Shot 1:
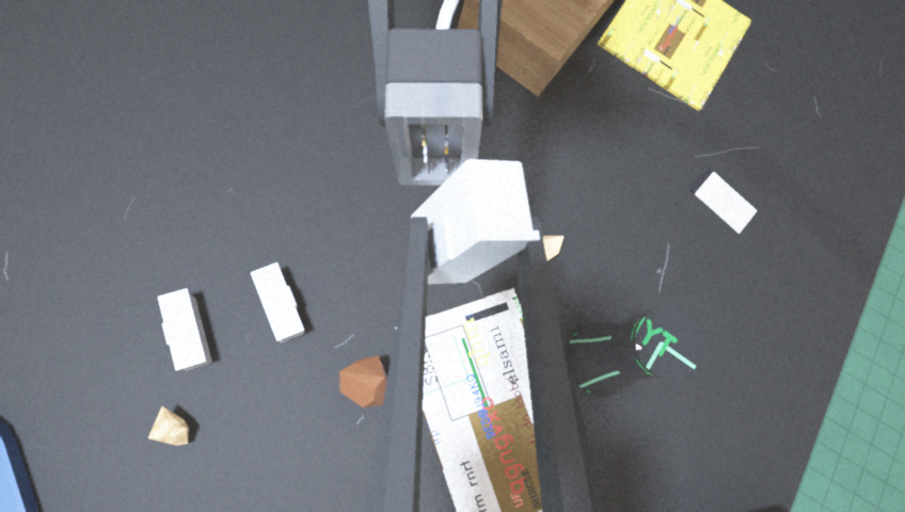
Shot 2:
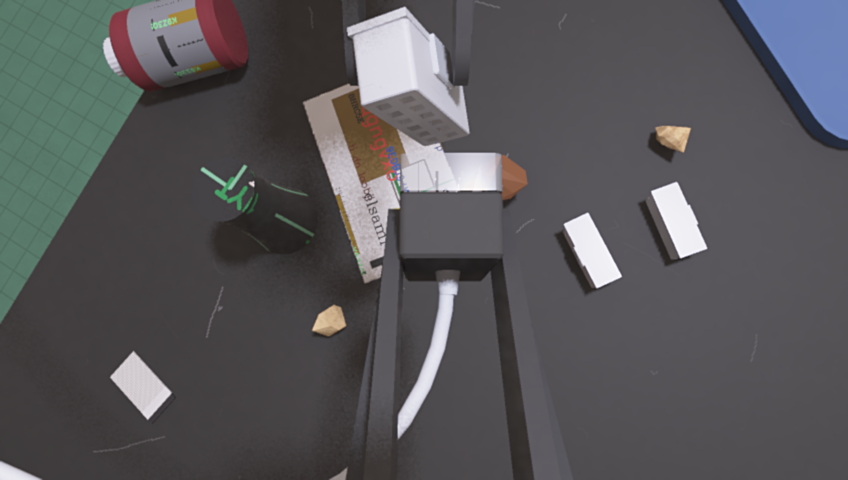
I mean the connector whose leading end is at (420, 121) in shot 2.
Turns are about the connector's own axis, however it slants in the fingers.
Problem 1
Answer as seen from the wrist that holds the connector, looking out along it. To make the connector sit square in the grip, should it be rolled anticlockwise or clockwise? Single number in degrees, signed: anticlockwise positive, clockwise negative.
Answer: 23
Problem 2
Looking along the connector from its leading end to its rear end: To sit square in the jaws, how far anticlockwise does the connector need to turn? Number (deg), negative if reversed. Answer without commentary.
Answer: -23
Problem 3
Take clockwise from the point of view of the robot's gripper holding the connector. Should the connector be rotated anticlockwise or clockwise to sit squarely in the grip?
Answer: anticlockwise
